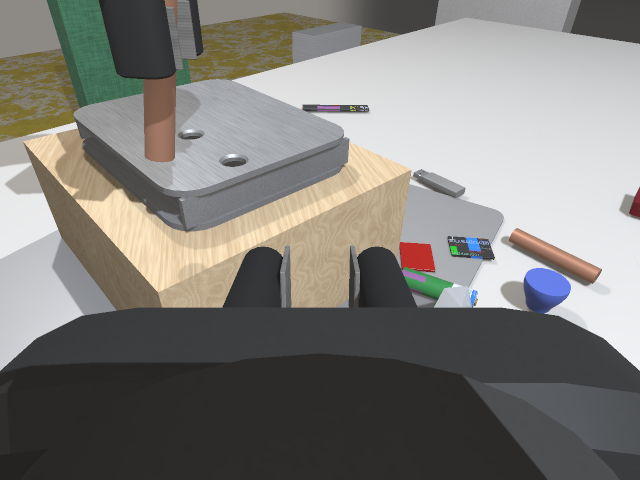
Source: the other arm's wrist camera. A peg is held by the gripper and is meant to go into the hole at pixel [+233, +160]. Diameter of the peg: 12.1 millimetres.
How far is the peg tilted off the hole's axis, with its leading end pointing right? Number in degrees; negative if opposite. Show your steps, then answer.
Leading end at (159, 156)
20 mm back along its center line: (159, 110)
If it were straight, that would be at (150, 110)
The difference has a component of 9.5 px right
At about 2.62 px/mm, that's 9.5 / 2.62 = 3.6 mm
Its rear end leans asin(3.6 / 20) = 10° that way, so its leading end points left
=> -10

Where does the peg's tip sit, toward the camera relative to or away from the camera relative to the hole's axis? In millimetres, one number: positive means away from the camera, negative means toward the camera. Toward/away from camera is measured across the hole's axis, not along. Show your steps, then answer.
Leading end at (159, 156), hole at (233, 160)
Gap along the axis ≈ 19.1 mm
Pushed straight in, it lands at (168, 195)
Its miss has a component of 27.7 px toward the camera
Scale that way ≈ 0.96 px/mm
Offset = 27.7 / 0.96 = 28.9 mm
=> -28.9

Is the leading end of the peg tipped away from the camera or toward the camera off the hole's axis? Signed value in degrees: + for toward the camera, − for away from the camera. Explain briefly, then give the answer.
If it were straight, the peg would be seen about 66° from end-on
It's seen about 68° from end-on
Its rear end leans 68 - 66 = 2° away from the camera, so its leading end points toward the camera
=> 2
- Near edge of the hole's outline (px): (235, 165)
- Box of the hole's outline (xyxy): [221, 154, 246, 165]
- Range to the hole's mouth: 23.7 cm
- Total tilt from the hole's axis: 11°
